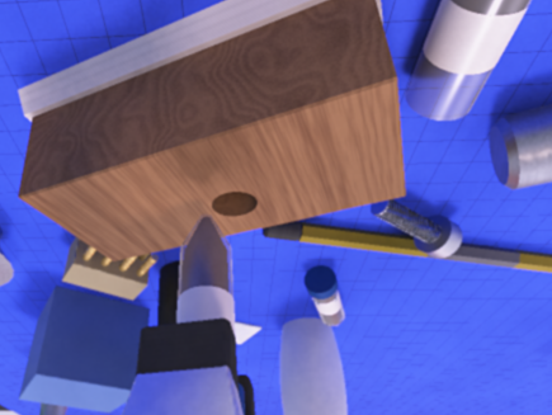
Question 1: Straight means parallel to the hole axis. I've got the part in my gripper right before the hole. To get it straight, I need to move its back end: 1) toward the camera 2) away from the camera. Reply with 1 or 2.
2
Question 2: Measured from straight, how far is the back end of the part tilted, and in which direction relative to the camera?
14°, toward the camera
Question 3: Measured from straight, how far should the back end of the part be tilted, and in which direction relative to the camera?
14°, away from the camera
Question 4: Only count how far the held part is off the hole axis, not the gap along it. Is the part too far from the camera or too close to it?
Too close to the camera, by 8.9 mm.
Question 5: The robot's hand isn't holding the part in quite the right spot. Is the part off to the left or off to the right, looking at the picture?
It's off to the left.
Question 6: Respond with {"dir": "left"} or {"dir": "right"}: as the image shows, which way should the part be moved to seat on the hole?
{"dir": "right"}
